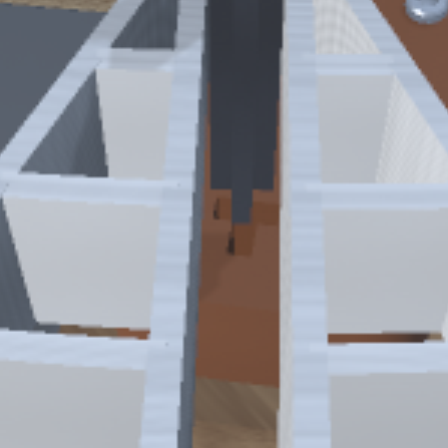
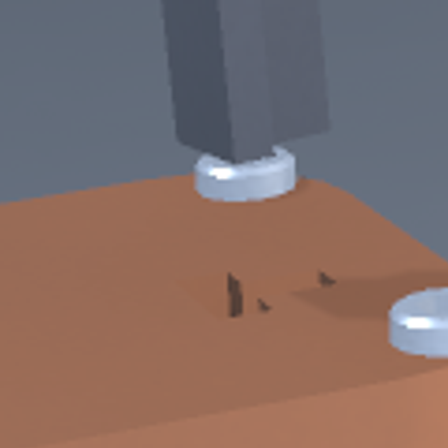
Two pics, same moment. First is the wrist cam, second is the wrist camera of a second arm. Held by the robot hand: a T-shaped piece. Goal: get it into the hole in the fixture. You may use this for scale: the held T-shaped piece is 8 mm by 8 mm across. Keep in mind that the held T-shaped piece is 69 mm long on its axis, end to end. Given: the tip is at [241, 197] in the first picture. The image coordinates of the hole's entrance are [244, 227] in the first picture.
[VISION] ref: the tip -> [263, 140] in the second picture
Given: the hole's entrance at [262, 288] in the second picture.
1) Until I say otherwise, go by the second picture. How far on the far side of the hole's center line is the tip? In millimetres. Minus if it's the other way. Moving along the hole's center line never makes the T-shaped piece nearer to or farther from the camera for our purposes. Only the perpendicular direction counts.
0.3
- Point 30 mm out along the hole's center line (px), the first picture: [238, 99]
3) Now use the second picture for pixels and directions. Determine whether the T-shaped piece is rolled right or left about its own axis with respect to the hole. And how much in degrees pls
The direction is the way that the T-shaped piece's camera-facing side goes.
Right, 8 deg
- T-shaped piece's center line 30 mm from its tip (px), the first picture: [245, 52]
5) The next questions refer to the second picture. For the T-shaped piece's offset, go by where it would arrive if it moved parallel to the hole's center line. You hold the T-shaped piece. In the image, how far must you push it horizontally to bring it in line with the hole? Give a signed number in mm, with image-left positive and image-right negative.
+0.8 mm
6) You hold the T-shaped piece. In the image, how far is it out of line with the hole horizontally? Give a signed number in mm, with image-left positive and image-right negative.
-0.8 mm
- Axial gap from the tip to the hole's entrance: 9.2 mm
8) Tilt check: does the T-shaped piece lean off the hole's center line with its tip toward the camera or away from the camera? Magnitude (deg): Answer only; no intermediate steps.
Toward, 1 deg
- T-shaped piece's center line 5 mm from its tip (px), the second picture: [255, 58]
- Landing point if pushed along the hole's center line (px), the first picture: [243, 232]
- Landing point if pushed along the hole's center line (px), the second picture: [274, 286]
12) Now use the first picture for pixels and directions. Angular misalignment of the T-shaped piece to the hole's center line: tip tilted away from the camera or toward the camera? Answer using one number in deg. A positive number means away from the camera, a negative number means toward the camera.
-1
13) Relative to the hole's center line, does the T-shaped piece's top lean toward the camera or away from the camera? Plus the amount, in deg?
Away, 1 deg
